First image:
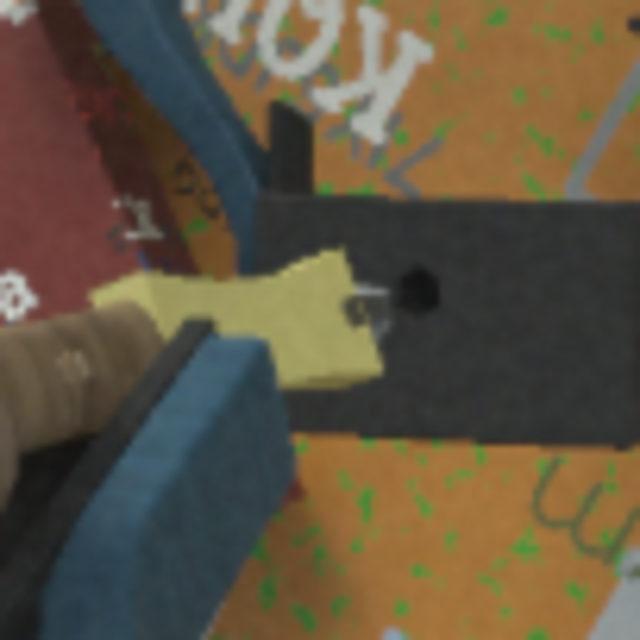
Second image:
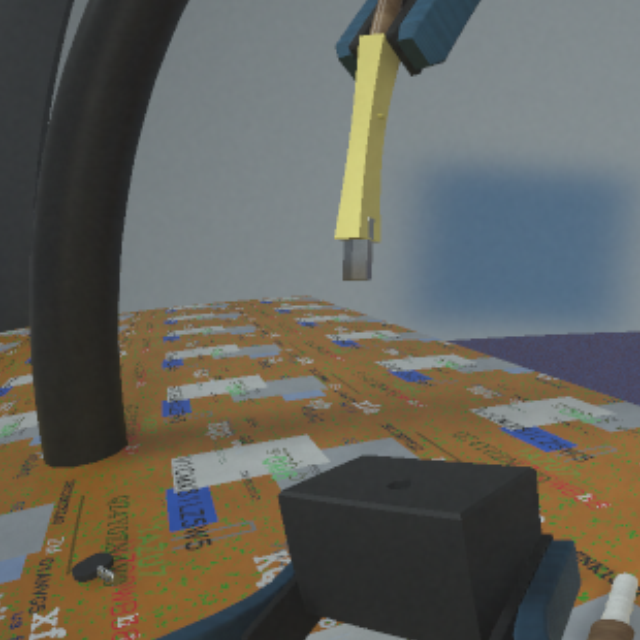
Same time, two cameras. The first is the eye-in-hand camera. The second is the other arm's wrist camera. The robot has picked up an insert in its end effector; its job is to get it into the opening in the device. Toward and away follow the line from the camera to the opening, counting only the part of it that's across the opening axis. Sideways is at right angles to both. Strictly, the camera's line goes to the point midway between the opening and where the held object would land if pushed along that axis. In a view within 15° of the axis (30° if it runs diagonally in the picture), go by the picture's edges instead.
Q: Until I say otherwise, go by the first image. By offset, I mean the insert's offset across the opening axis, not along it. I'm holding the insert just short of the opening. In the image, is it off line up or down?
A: down
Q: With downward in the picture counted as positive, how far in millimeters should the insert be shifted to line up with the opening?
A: -1 mm
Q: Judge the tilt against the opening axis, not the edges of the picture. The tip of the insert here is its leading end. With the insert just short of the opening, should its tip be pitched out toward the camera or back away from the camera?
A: Back away from the camera
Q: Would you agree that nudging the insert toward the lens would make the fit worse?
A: Yes
